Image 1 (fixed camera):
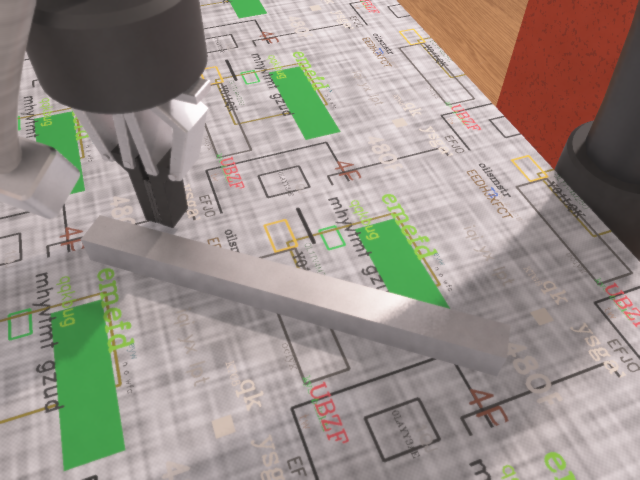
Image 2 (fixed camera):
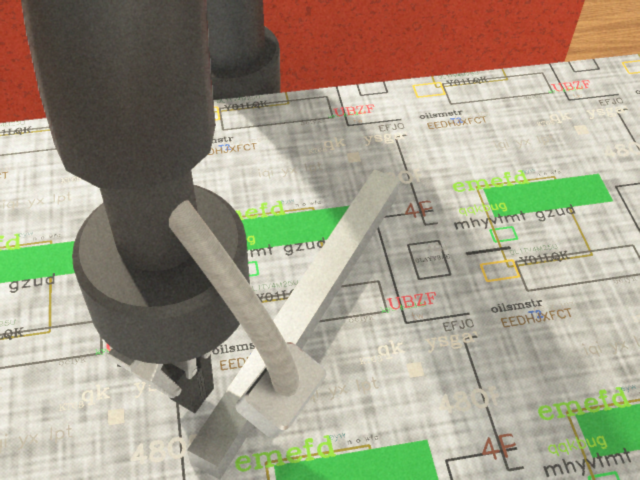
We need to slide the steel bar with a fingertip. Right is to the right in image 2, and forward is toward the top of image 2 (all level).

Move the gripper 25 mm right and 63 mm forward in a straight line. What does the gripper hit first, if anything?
Nothing
